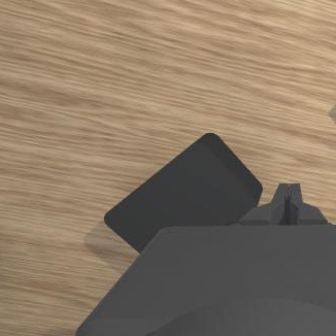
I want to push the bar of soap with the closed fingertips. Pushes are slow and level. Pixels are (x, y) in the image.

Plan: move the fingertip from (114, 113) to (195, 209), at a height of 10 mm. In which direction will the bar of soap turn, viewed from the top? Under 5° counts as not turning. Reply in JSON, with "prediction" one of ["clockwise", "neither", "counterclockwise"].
{"prediction": "neither"}
